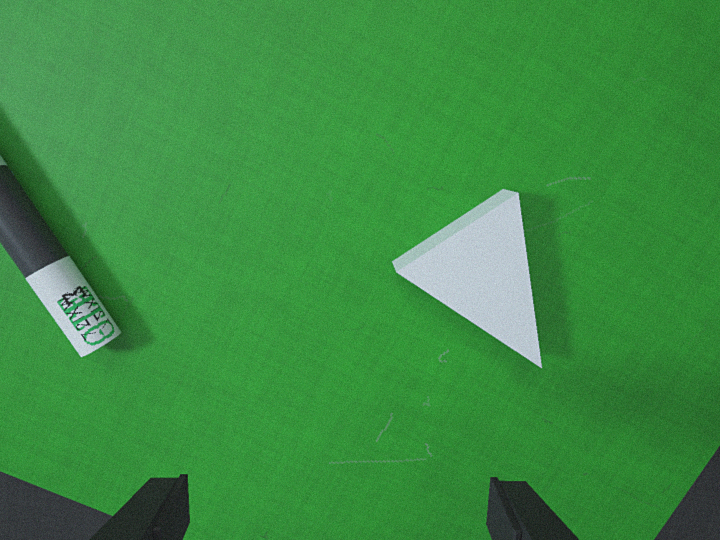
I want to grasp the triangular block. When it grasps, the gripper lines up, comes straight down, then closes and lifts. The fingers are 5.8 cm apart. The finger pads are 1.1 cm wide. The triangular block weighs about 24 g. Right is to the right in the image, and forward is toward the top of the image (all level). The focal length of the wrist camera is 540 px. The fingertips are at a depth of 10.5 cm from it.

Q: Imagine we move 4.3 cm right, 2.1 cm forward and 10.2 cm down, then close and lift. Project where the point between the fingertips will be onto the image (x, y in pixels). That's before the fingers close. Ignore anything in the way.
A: [458, 274]

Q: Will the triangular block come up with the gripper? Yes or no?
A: Yes

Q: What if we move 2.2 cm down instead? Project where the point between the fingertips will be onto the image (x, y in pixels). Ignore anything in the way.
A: [340, 440]

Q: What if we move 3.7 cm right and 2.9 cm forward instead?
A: [541, 355]

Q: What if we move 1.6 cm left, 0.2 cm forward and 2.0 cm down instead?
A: [270, 438]

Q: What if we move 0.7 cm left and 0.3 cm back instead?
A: [303, 513]

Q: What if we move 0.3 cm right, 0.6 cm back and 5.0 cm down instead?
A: [353, 406]
